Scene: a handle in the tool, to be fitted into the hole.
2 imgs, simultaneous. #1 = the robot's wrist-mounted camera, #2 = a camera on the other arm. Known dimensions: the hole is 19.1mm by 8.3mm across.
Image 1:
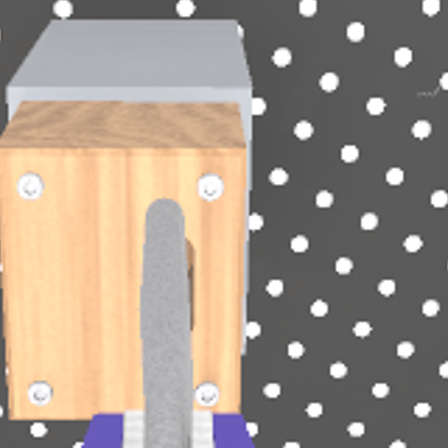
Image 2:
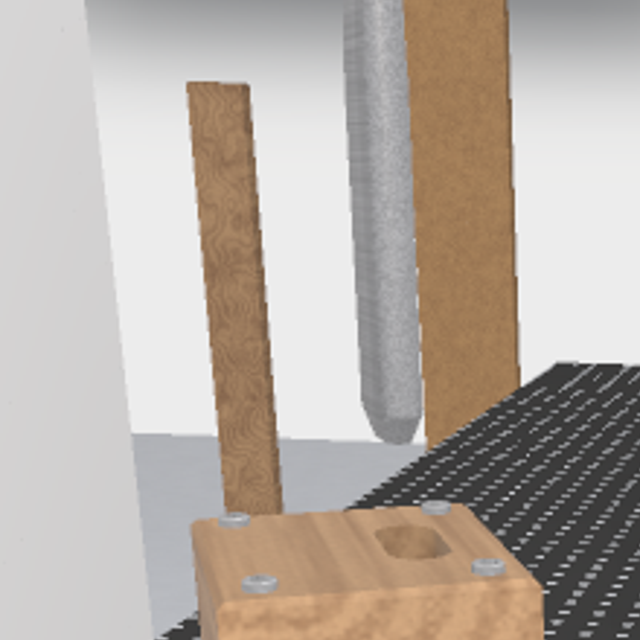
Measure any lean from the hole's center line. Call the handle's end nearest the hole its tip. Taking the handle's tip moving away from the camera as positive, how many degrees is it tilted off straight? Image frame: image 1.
2°
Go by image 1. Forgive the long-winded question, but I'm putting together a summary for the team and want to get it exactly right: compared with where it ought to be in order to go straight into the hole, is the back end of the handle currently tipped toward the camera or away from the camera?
Toward
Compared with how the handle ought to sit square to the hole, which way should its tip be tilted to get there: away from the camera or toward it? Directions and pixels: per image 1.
Toward it
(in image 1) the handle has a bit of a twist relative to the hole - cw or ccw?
ccw
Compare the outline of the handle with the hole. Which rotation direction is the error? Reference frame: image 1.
Counterclockwise
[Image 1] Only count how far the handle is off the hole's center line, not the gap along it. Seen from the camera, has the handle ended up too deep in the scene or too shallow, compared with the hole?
Too shallow
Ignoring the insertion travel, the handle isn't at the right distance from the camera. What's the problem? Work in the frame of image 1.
It's too close to the camera.
